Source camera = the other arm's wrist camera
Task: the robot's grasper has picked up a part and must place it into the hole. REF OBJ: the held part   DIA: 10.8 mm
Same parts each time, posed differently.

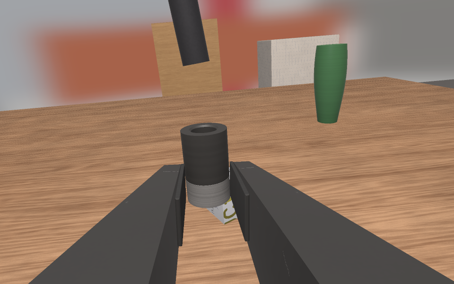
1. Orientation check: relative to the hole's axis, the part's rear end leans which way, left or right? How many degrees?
left, 7 deg
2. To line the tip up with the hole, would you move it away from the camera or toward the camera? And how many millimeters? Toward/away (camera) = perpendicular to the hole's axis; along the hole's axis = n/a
away, 1.5 mm
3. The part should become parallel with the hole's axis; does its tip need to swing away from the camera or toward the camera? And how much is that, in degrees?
away, 3 deg
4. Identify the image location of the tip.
[196, 63]

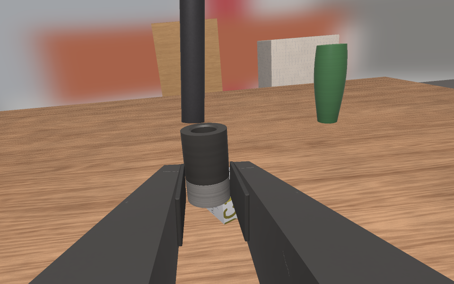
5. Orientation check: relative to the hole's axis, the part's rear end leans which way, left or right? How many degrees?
right, 5 deg
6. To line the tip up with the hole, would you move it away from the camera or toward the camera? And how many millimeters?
toward, 10.4 mm
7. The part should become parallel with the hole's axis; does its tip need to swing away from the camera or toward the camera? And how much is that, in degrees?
away, 6 deg
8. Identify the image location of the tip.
[193, 121]

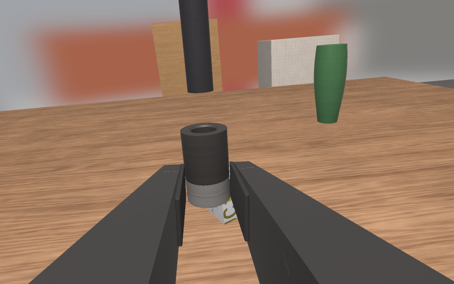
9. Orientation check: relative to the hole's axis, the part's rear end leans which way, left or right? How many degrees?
0 deg
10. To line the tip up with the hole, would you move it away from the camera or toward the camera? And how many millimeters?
0.0 mm
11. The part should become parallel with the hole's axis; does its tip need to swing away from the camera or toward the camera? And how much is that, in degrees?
0 deg
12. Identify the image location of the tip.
[200, 91]

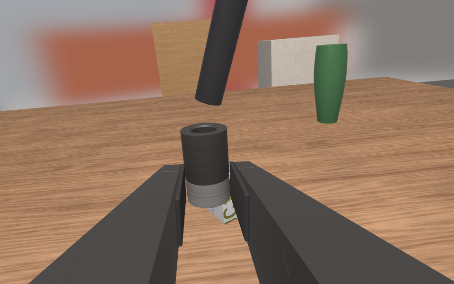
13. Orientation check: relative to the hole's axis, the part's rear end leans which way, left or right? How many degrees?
right, 17 deg
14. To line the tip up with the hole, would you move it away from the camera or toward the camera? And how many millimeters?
away, 6.7 mm
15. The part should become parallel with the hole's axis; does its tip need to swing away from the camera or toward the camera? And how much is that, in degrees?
toward, 7 deg
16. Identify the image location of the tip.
[208, 100]
